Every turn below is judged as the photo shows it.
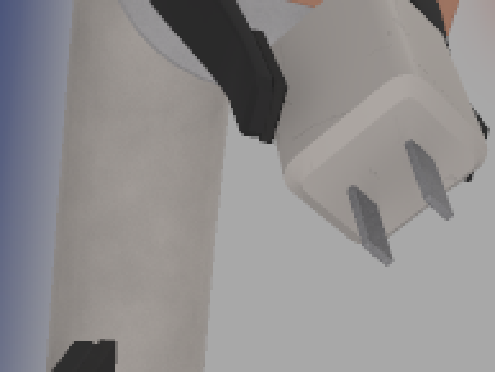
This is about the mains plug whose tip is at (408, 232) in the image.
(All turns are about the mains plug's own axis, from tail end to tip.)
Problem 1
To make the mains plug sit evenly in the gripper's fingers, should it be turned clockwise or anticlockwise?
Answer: anticlockwise
